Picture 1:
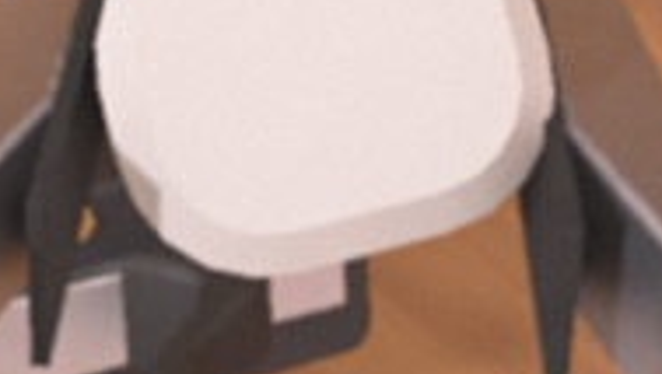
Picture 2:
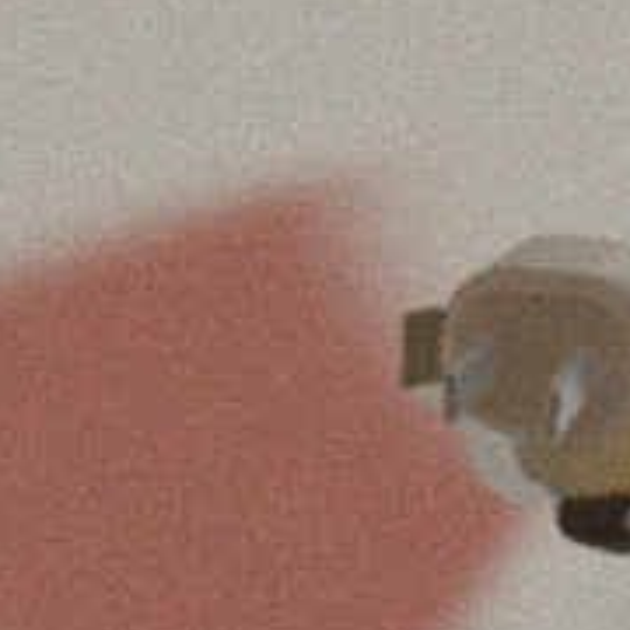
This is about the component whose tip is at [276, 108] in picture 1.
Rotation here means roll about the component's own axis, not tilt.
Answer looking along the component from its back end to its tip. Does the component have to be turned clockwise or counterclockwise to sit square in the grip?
Clockwise
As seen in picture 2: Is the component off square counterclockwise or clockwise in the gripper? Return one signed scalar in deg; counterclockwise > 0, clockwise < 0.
-18
